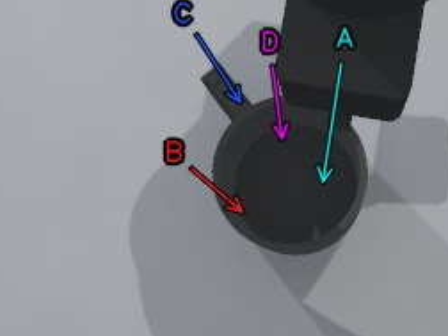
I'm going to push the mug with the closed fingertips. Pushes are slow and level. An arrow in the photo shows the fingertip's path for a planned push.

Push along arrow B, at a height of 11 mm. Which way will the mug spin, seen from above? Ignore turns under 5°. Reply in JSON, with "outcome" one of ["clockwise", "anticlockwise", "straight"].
{"outcome": "anticlockwise"}
